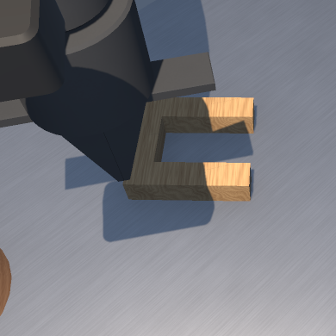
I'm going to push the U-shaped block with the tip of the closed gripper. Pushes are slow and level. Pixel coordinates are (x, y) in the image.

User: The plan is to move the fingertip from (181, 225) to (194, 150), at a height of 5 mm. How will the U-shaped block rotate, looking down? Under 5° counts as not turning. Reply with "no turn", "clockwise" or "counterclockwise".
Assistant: counterclockwise
